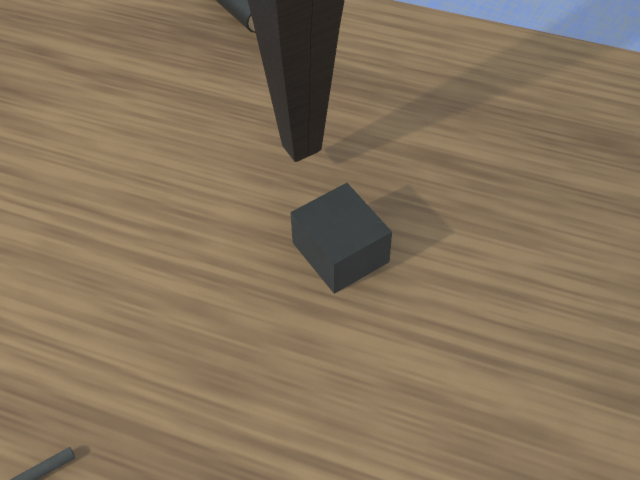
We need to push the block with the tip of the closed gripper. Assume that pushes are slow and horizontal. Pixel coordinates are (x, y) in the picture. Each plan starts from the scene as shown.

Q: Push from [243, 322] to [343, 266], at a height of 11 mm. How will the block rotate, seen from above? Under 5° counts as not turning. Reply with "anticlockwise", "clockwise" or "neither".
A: anticlockwise

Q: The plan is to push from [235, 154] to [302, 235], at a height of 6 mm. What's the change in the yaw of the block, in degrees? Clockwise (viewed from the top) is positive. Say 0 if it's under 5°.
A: -8

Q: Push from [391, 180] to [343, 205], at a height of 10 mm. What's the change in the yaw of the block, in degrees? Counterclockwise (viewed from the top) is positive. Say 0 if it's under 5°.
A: 18
